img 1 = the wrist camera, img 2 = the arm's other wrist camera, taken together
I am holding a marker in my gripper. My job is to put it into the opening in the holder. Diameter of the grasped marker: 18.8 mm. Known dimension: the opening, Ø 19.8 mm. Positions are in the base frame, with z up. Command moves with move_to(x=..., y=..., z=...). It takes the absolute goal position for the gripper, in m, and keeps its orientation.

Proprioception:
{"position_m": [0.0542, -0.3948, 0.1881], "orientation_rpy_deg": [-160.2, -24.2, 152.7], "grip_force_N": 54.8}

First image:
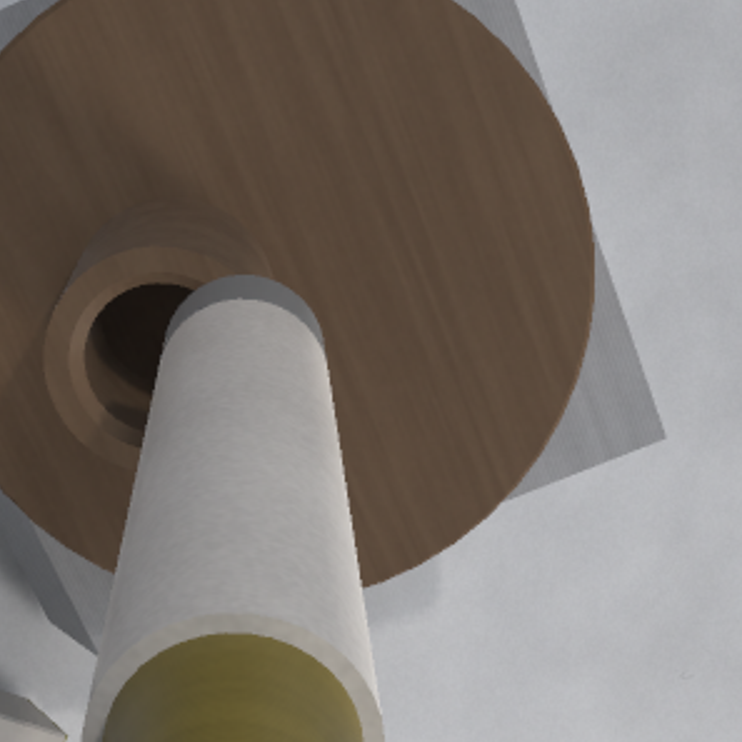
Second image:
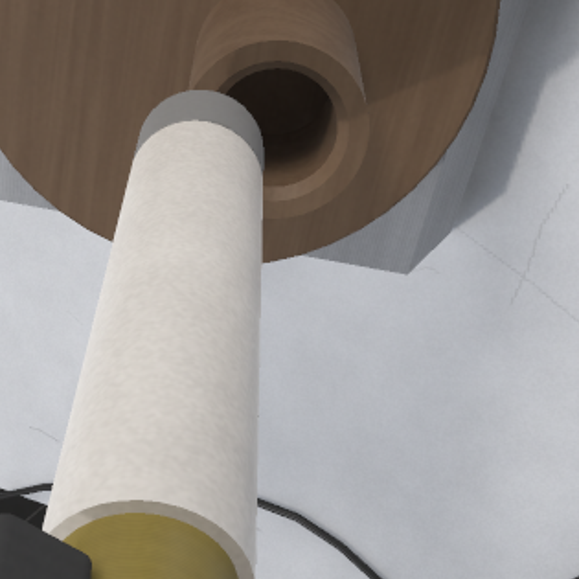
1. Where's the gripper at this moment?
[0.0542, -0.3948, 0.1881]
